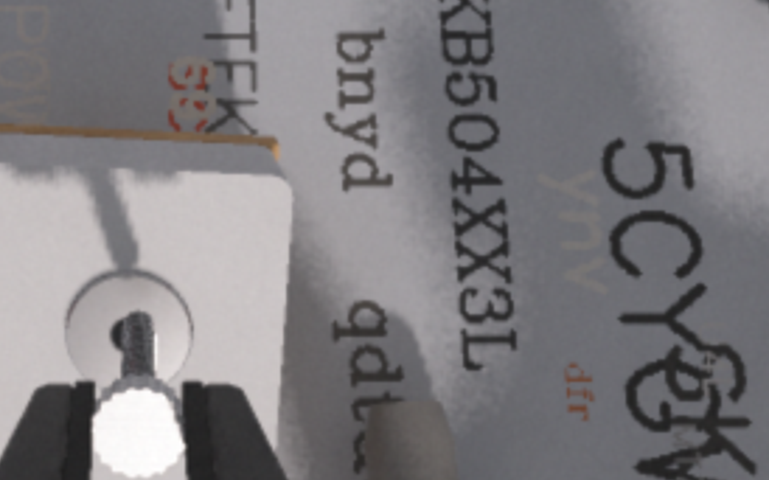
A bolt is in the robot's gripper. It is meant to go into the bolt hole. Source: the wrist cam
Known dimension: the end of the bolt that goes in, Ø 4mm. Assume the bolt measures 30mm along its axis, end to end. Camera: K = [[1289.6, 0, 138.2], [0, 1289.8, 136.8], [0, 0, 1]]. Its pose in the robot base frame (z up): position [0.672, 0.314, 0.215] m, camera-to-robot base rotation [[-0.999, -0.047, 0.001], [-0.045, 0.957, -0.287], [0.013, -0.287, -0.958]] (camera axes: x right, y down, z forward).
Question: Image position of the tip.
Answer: (138, 324)

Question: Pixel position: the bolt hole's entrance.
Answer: (128, 335)

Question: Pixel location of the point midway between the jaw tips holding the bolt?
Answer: (138, 396)

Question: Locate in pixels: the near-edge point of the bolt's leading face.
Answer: (139, 310)

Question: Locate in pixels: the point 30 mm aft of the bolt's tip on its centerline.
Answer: (138, 432)

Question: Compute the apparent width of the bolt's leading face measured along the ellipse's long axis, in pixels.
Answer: 31 px

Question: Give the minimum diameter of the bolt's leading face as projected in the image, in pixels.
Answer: 29 px

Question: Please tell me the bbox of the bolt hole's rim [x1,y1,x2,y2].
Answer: [111, 318, 146, 352]

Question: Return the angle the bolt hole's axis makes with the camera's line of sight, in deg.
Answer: 19 degrees

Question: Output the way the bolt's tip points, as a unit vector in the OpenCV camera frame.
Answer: [0.00, -0.22, 0.98]

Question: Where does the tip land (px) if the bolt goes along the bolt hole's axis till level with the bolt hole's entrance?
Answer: (139, 303)

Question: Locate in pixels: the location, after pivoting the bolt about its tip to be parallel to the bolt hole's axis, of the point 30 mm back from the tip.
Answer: (135, 420)

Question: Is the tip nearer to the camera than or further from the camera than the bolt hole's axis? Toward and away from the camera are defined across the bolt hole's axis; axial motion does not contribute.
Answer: Nearer

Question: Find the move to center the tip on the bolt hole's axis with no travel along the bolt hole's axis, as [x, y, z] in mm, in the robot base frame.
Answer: [1.2, 4.0, -2.0]

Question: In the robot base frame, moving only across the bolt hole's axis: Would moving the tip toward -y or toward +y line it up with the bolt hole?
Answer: +y

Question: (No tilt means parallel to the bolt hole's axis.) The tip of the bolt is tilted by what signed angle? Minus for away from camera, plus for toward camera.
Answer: +2°
